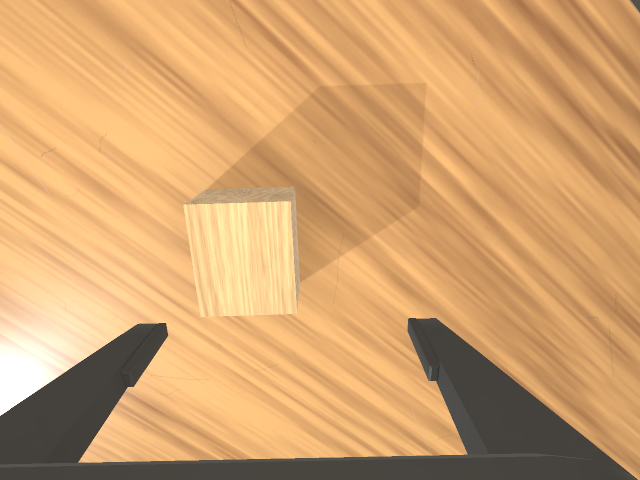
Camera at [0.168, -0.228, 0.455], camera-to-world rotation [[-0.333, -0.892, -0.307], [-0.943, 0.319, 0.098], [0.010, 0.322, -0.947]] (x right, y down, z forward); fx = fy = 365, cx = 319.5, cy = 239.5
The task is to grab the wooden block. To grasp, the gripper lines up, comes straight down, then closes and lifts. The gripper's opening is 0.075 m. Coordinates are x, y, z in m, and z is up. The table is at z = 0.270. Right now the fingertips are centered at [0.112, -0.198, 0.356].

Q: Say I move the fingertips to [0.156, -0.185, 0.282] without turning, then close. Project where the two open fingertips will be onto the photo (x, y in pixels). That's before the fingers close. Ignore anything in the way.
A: [160, 175] and [319, 173]

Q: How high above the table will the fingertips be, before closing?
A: 0.012 m

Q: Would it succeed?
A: No

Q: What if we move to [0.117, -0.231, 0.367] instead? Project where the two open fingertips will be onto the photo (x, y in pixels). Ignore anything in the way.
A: [251, 301] and [526, 296]

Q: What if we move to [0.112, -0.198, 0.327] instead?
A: [196, 287] and [389, 284]

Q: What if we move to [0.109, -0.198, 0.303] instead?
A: [215, 270] and [381, 267]

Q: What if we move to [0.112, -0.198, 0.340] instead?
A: [184, 304] and [396, 300]

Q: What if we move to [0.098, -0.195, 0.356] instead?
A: [179, 367] and [410, 363]

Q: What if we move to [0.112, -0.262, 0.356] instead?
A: [362, 265] and [615, 260]

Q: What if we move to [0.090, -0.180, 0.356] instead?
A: [149, 399] and [372, 395]

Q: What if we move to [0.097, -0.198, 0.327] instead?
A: [213, 319] and [400, 316]
